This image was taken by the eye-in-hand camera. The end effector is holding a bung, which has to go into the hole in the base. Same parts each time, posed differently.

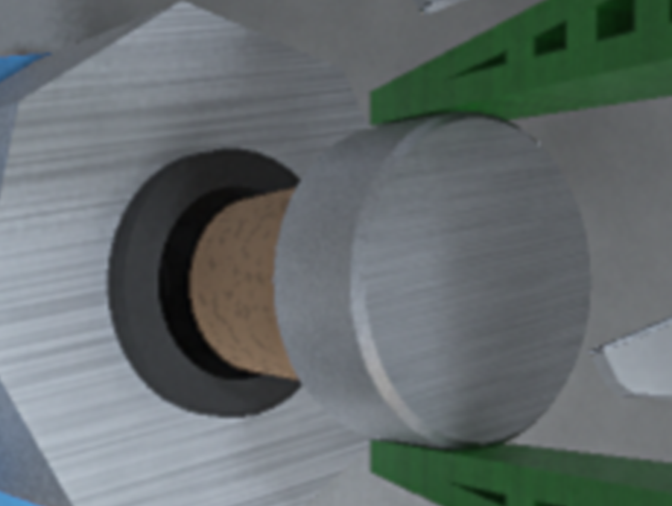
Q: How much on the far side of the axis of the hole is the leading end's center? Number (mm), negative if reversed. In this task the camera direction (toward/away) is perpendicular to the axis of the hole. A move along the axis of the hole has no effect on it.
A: 2
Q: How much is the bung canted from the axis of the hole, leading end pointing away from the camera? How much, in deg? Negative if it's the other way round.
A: 0.0
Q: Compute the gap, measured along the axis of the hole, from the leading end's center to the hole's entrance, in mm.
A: 3 mm

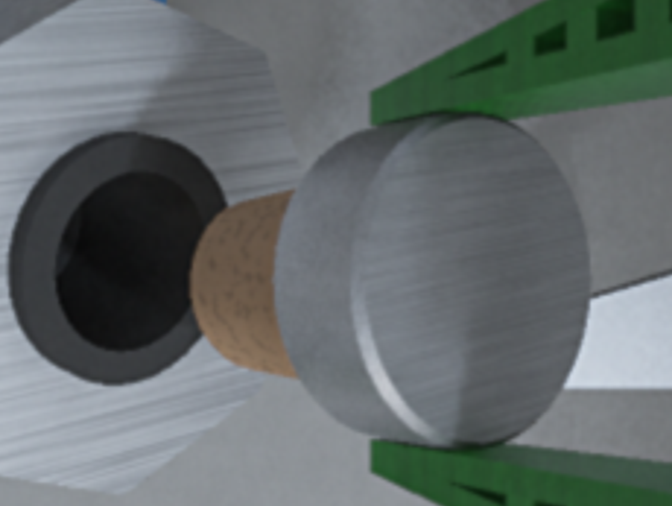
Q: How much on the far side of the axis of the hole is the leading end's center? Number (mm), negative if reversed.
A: 9
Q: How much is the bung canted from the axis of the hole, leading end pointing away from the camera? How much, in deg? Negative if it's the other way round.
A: 5.6
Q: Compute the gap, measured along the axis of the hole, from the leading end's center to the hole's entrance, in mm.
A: 18 mm

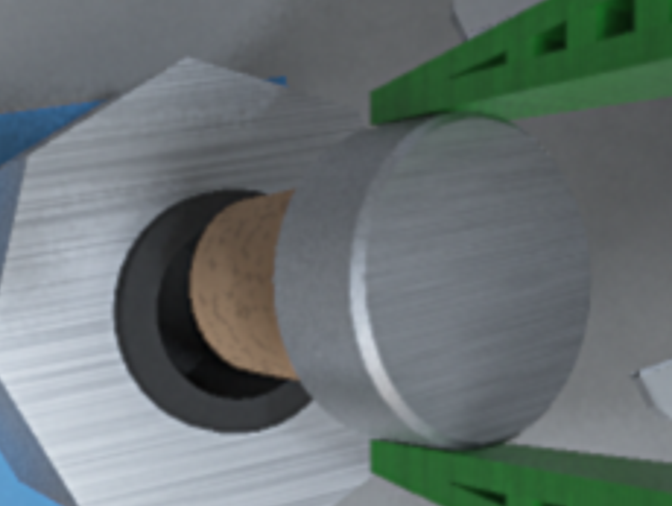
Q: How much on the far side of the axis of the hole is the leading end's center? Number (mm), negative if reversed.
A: -5
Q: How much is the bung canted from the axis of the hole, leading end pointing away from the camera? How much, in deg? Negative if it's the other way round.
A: -12.2
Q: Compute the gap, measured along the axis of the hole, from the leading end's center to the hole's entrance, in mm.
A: 17 mm

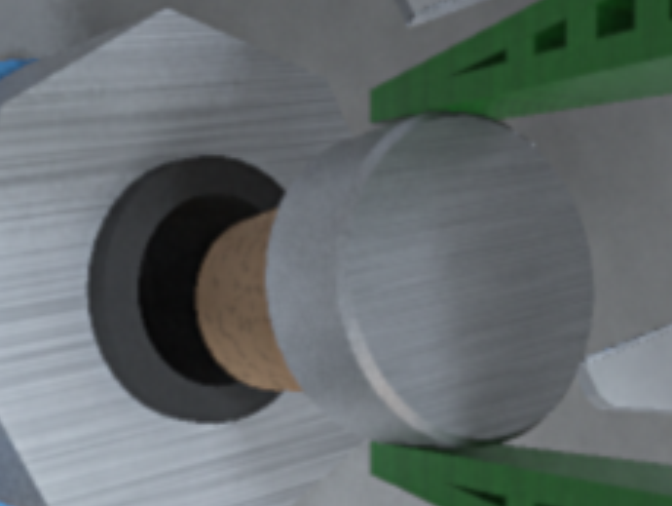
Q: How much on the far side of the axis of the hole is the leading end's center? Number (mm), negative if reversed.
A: 6
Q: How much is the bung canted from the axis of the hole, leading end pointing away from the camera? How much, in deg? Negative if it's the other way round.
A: 3.6
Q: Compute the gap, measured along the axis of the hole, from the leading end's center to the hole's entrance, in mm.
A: 5 mm

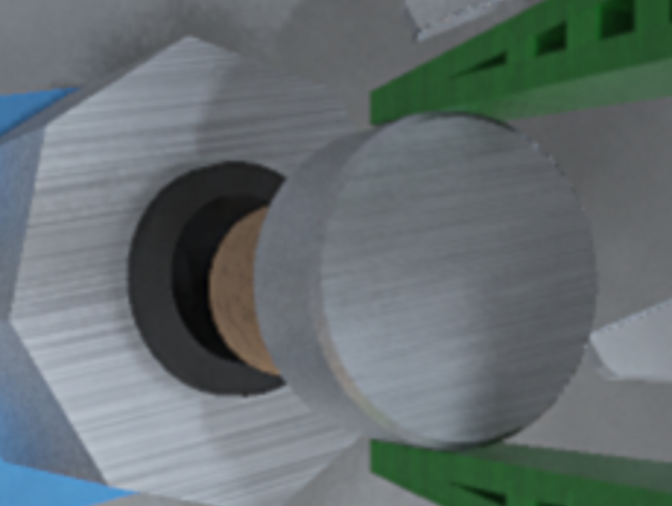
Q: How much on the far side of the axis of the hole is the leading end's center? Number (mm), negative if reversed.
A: -8
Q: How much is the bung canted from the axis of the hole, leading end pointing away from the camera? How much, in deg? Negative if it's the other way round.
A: 7.2
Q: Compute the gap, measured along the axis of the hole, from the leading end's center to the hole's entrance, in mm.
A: 21 mm

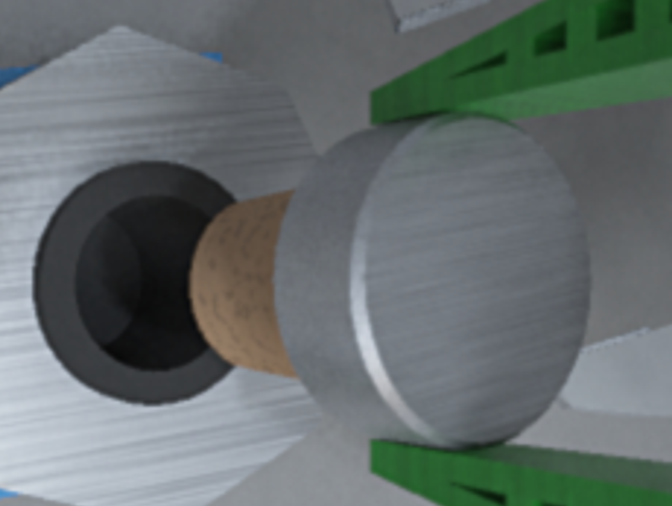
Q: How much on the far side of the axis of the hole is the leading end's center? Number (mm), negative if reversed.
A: 7
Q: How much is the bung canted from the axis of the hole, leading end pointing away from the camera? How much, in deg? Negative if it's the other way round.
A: -9.3
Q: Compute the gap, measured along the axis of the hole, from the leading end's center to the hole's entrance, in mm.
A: 21 mm

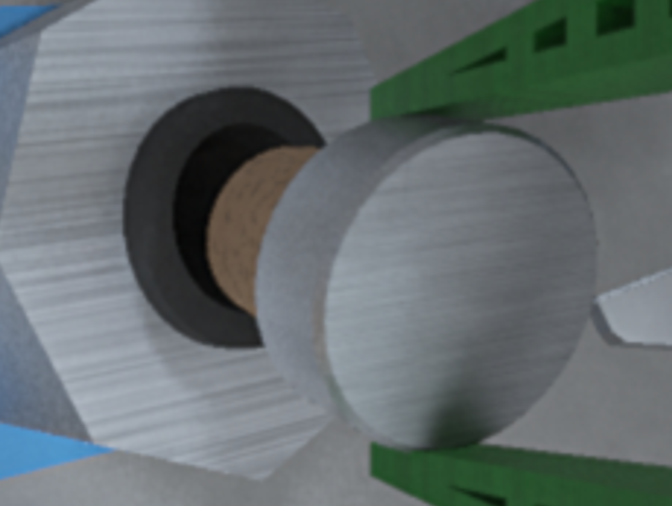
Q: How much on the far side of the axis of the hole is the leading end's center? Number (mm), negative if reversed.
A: 1
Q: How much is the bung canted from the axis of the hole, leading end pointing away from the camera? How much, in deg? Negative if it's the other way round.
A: 11.2
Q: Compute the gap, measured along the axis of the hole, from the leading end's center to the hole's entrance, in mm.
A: 6 mm

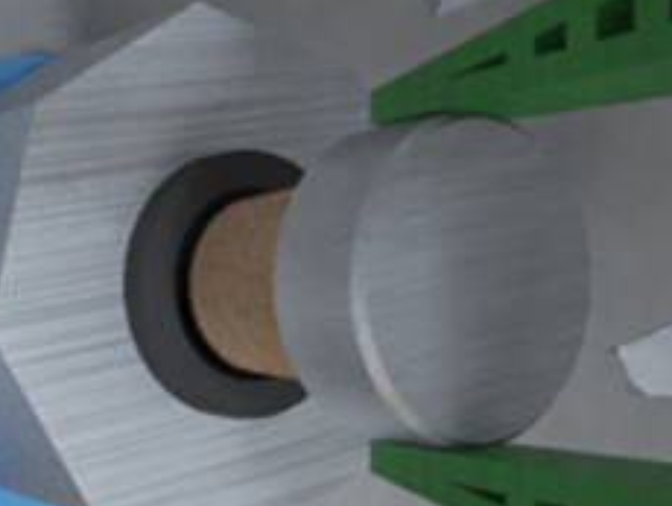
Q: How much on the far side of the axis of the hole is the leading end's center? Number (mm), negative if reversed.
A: 0
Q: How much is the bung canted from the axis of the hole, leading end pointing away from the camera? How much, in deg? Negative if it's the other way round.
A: 0.0
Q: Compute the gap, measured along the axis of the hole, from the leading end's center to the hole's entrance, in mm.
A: 2 mm
